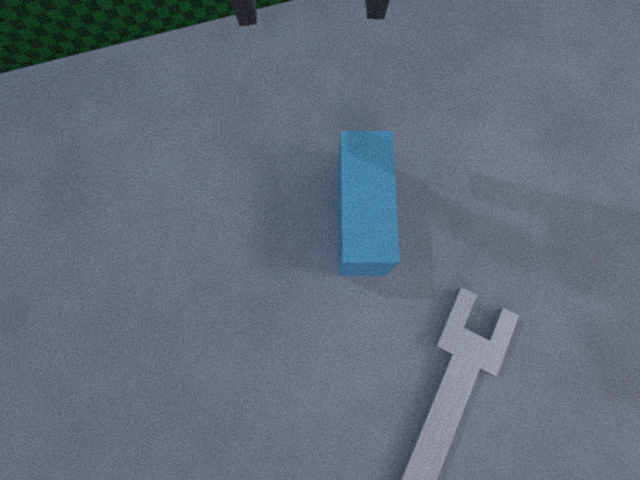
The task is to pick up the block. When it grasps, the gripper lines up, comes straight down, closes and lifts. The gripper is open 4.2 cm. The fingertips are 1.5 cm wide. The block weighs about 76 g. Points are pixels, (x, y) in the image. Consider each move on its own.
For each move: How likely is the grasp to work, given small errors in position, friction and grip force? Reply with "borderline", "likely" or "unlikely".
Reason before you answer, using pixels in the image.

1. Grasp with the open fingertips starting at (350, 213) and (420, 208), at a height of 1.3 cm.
Way in: a finger hits the block at (351, 209).
Answer: unlikely

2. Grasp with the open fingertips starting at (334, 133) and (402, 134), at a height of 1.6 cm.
Way in: clear.
Between the pads: nothing. They close 0.5 cm to the side of it.
Answer: unlikely

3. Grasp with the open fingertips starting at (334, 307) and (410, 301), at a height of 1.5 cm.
Way in: clear.
Between the pads: nothing. They close 1.0 cm to the side of it.
Answer: unlikely

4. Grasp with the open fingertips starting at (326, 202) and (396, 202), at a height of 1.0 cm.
Way in: clear.
The fingers overlap it by 3.1 cm from their tips.
Width at the pads: 2.7 cm
Once gripped, the pads press on it head-on.
Weight: about 76 g
Center of mass: (364, 206), 0.6 cm horizontally from the middle of where it's gripped
The pads can hold that.
Answer: likely

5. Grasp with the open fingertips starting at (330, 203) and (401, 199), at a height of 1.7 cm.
Way in: clear.
The fingers overlap it by 2.4 cm from their tips.
Width at the pads: 2.8 cm
Once gripped, the pads press on it head-on.
Weight: about 76 g
Center of mass: (364, 206), 0.5 cm horizontally from the middle of where it's gripped
The pads can hold that.
Answer: likely
